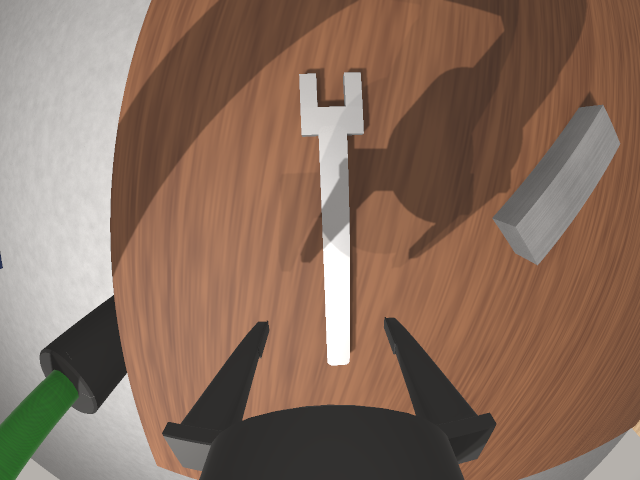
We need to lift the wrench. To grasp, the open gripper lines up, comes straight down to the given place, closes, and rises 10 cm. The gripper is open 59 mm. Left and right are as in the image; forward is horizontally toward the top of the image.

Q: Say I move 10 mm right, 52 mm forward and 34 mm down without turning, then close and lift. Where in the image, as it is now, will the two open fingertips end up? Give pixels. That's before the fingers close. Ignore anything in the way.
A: [291, 213] and [394, 211]

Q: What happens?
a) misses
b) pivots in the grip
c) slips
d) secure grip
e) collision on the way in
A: d

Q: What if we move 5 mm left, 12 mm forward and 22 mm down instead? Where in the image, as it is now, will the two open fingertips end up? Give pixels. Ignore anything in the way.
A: [265, 287] and [369, 284]

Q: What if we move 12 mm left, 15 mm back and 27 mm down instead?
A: [258, 322] and [353, 320]
